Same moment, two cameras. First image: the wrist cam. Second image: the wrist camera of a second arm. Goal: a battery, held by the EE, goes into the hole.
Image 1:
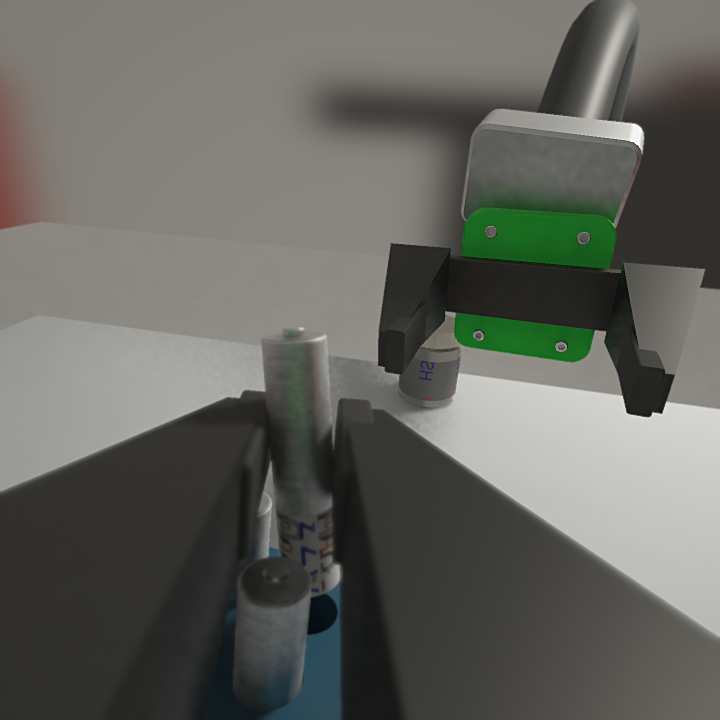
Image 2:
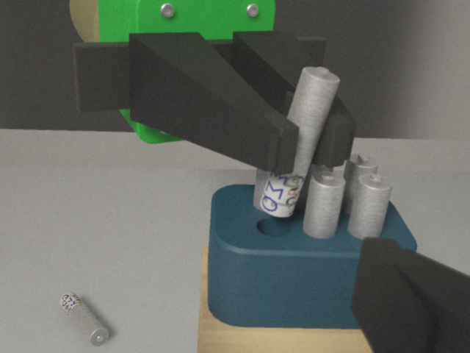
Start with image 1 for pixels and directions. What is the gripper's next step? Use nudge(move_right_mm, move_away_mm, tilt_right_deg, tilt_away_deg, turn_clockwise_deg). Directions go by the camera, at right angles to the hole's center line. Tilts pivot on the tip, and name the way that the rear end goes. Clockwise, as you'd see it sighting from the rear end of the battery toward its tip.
nudge(0.0, 0.1, 9, -5, 0)
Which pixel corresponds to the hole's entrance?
[308, 610]
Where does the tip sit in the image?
[311, 579]
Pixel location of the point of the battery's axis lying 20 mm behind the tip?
[303, 474]
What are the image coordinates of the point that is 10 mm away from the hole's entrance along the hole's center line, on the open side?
[312, 564]
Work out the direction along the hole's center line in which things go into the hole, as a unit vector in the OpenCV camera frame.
[-0.11, 0.96, 0.27]
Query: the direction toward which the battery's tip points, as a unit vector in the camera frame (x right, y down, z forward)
[0.04, 0.98, 0.19]
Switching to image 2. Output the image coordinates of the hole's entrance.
[273, 227]
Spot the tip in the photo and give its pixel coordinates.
[275, 208]
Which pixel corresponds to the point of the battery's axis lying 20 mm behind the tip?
[295, 151]
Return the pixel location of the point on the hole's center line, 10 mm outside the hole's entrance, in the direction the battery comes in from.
[277, 199]
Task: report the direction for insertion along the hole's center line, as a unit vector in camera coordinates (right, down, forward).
[-0.08, 0.88, 0.46]
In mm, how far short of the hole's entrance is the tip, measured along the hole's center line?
6.9 mm
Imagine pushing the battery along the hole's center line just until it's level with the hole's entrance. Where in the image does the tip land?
[273, 227]
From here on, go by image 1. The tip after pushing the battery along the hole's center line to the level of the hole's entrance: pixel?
[308, 610]
